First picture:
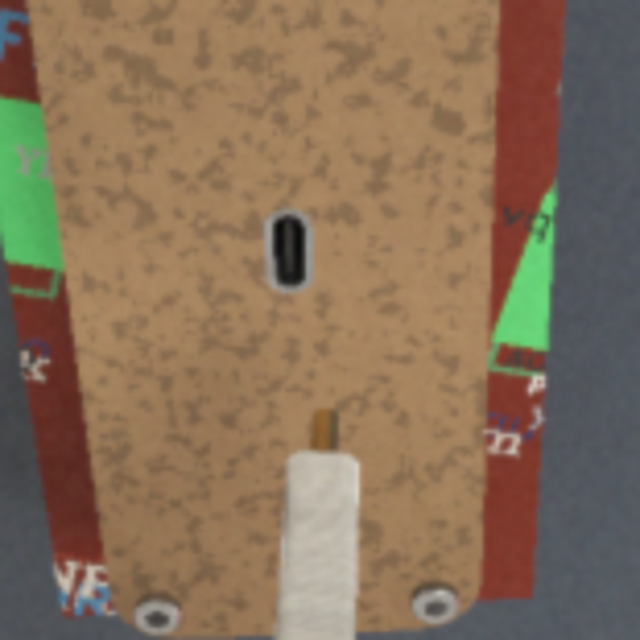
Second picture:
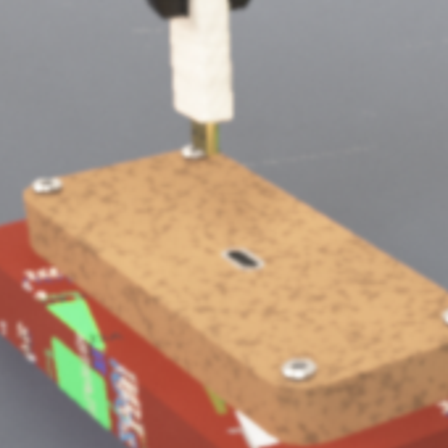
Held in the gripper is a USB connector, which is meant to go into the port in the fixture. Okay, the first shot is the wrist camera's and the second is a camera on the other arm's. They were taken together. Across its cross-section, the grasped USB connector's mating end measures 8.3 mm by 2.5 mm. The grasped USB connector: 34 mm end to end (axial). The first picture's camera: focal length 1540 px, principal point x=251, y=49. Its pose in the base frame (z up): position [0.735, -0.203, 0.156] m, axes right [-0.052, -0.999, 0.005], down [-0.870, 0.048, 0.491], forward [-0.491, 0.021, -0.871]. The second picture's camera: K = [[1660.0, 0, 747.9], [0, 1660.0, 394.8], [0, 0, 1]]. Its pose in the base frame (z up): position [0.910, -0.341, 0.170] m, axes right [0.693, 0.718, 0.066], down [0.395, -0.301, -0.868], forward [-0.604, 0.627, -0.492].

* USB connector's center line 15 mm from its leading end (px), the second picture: x=201, y=71
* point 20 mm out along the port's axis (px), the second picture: x=233, y=162
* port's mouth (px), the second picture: x=242, y=259
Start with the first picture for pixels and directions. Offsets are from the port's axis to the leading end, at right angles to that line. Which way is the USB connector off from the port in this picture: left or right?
right
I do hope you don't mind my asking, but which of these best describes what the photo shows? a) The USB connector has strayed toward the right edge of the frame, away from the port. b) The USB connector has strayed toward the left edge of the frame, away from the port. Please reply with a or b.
a
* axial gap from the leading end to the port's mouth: 2.1 cm
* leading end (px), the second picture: x=205, y=150
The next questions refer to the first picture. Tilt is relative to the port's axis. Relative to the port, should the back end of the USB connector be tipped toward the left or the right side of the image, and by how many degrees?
Toward the right side, 5 degrees
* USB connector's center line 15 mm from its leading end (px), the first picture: x=318, y=573
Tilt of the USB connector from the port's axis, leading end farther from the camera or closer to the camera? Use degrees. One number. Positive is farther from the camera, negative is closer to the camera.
-4
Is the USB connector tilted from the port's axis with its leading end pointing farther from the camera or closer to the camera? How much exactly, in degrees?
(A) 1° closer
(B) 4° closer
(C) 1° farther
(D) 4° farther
B
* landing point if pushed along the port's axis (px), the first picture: x=315, y=295
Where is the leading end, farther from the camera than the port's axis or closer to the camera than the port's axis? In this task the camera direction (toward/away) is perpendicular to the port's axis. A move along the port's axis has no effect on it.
farther
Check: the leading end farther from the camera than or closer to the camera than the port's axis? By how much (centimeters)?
0.6 cm farther
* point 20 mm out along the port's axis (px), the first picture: x=295, y=384
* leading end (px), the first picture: x=325, y=438
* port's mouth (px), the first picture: x=289, y=251
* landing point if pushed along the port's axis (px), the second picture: x=216, y=252
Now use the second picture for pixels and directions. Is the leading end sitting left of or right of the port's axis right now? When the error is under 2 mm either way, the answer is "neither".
left
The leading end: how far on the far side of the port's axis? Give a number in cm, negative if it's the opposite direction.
0.4
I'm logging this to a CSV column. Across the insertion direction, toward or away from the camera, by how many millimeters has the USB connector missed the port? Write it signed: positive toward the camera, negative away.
-4
